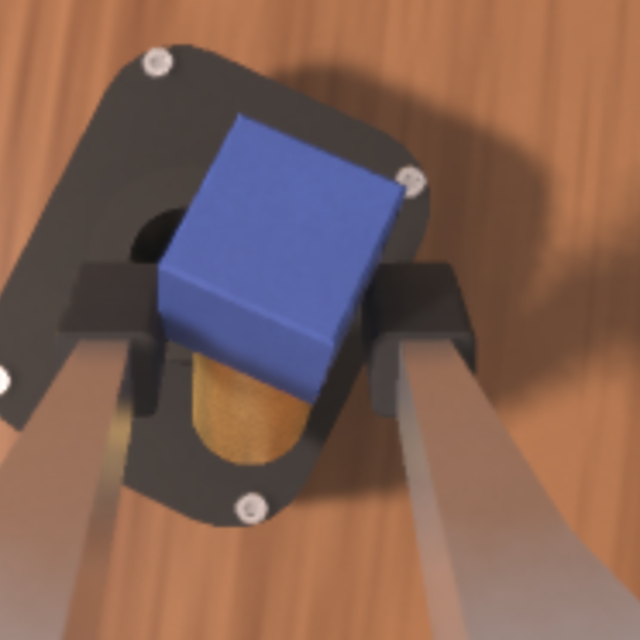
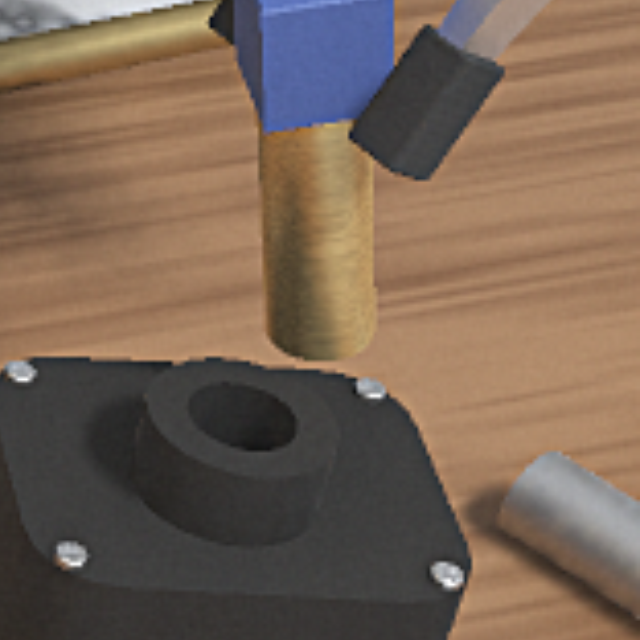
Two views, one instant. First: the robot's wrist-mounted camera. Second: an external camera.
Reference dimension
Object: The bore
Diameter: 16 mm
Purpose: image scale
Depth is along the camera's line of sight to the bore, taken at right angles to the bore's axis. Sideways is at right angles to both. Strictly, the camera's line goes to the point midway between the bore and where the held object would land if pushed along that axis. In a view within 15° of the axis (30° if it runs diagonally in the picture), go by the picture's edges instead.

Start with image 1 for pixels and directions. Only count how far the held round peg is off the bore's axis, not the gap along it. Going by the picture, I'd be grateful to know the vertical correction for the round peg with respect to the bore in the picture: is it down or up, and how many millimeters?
Up, 21 mm
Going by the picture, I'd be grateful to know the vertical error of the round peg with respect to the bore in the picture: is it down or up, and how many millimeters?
Down, 21 mm
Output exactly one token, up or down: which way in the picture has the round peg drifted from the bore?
down
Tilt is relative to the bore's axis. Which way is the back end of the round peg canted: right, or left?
It's canted right.
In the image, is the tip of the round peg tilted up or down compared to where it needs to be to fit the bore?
down
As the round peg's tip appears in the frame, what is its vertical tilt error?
Tip tilted down
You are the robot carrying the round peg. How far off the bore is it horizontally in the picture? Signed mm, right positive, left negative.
+9 mm
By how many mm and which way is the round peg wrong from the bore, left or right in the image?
9 mm right
